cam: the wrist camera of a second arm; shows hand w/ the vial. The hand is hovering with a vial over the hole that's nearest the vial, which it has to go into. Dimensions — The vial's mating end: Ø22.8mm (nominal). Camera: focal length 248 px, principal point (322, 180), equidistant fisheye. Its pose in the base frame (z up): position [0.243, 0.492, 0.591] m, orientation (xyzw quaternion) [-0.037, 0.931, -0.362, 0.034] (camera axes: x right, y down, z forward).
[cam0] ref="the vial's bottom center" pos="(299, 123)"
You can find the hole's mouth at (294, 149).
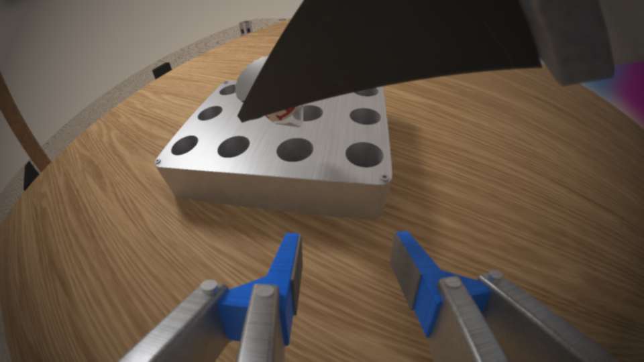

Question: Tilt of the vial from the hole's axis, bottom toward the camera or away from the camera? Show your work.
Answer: Bottom at (299, 123)
10 mm back along its center line: (292, 115)
If it were straight, that would be at (297, 110)
The difference has a component of 3.1 px toward the camera
At about 0.84 px/mm, that's 3.1 / 0.84 = 3.7 mm
Its upper end leans asin(3.7 / 10) = 22° that way, so its bottom points away from the camera
Final answer: away
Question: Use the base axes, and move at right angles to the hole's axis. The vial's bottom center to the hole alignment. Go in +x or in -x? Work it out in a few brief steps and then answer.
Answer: Move right ≈ -5.0 mm, along [-0.97, -0.25, 0.00]
Move away from the camera ≈ 0.9 mm, along [0.25, -0.97, 0.00]
x: -5.0 × -0.97 + 0.9 × 0.25 = 5.1 mm
Final answer: +x
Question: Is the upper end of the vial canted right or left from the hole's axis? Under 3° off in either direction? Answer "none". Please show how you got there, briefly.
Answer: Bottom at (299, 123)
10 mm back along its center line: (292, 115)
If it were straight, that would be at (297, 110)
The difference has a component of 5.8 px left
At about 1.65 px/mm, that's 5.8 / 1.65 = 3.5 mm
Its upper end leans asin(3.5 / 10) = 20° that way, so its bottom points right
Final answer: left
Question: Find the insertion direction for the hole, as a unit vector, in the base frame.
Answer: [0.00, 0.00, -1.00]
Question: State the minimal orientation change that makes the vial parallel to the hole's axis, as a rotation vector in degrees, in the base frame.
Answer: [26, -15, 0]
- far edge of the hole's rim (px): (293, 138)
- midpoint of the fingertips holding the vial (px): (270, 98)
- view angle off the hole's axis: 51°
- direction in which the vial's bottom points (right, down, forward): [0.33, 0.27, 0.91]
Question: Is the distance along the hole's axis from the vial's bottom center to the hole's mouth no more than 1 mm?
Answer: no
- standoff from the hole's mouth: 21.5 mm
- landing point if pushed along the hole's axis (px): (302, 149)
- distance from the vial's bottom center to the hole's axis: 5.0 mm
